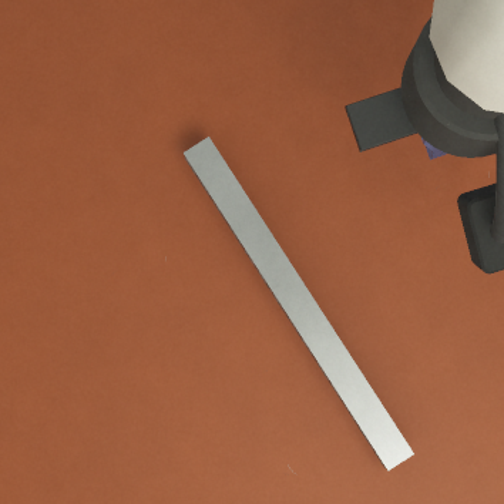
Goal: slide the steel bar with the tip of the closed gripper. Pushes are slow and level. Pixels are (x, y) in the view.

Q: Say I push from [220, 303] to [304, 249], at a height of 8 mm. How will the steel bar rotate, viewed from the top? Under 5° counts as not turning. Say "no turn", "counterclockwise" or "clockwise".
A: clockwise

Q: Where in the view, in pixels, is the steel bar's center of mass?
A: [297, 303]

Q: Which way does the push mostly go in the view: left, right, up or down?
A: right
